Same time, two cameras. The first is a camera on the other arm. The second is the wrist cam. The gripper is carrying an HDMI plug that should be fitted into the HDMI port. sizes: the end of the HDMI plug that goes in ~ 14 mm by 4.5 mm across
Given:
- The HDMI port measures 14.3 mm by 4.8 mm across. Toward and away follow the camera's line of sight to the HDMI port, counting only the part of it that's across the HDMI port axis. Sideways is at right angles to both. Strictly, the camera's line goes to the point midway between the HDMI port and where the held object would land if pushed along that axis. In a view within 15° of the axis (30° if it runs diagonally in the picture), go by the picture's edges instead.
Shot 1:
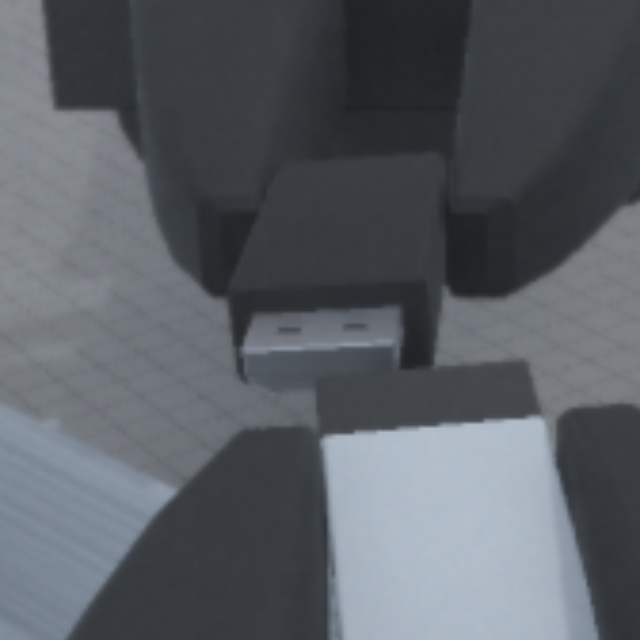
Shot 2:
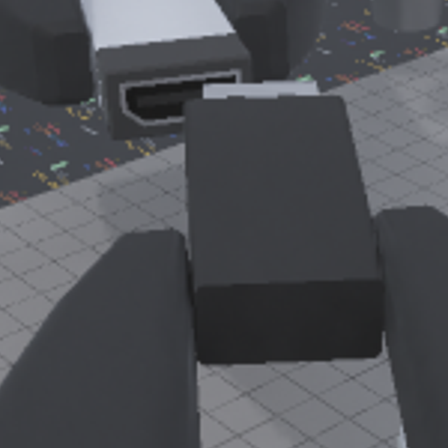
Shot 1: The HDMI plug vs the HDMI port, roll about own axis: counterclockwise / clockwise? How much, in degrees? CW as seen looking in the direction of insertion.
Clockwise, 2 degrees
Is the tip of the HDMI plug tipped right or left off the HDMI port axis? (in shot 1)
Left
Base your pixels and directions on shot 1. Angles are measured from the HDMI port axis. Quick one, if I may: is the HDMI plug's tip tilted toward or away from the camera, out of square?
Toward
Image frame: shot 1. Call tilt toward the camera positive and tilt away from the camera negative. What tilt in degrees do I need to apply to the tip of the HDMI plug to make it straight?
-8°
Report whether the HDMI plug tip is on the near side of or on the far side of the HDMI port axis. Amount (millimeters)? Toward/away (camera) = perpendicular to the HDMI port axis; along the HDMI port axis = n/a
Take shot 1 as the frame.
Near side, 2 mm
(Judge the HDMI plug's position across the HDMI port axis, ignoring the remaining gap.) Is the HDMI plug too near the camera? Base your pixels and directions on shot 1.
Yes
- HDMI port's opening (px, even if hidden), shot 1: (423, 411)
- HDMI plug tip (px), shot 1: (320, 369)
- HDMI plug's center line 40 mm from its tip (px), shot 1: (358, 225)
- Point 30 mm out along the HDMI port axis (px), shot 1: (396, 260)
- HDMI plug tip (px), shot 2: (259, 98)
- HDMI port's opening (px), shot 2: (182, 99)
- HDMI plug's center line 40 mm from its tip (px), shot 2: (283, 273)
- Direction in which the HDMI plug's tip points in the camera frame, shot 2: [-0.10, -0.57, 0.81]
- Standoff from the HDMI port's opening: 7 mm
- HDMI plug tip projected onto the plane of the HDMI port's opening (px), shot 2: (248, 81)
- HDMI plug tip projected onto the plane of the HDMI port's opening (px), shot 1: (324, 407)
